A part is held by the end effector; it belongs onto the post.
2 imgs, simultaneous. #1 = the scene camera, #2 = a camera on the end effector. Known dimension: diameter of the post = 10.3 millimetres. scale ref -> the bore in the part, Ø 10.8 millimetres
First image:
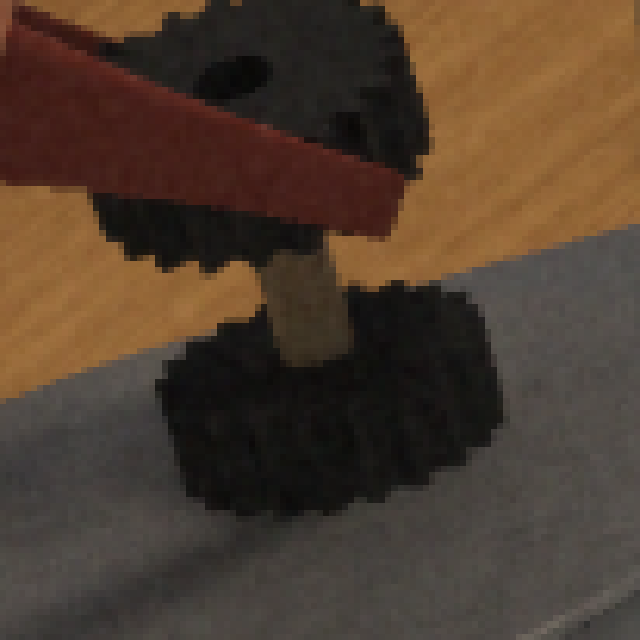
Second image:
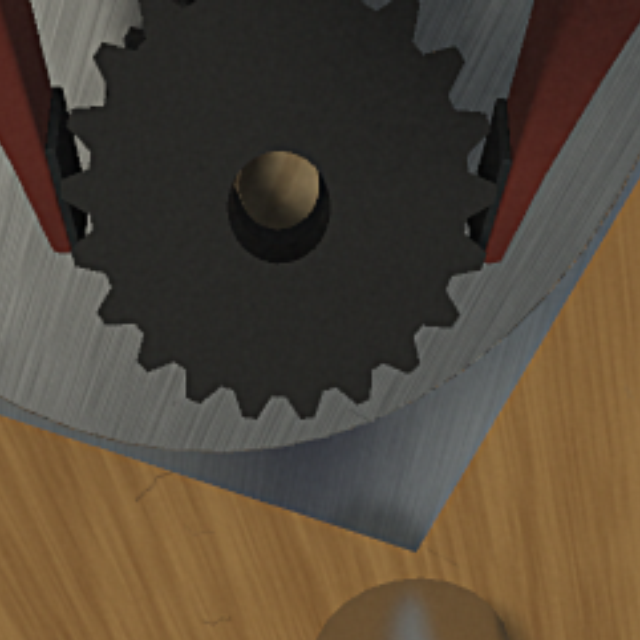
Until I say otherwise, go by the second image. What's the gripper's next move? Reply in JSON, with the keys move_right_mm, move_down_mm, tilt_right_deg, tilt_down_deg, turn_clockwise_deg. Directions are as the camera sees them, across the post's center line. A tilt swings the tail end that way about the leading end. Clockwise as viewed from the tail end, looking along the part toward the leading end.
{"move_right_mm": 1.4, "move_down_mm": 1.3, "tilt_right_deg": 8, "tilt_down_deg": 8, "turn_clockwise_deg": 0}
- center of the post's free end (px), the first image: (289, 247)
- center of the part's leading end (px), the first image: (265, 175)
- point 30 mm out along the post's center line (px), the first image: (226, 22)
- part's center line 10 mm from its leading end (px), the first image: (242, 107)
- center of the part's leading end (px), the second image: (279, 196)
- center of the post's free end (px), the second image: (279, 186)
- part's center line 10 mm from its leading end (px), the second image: (279, 204)
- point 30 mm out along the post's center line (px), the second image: (319, 255)
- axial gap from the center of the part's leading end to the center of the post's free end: 10.5 mm
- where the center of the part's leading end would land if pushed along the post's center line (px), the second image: (268, 175)
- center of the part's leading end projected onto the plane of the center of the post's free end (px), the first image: (287, 252)
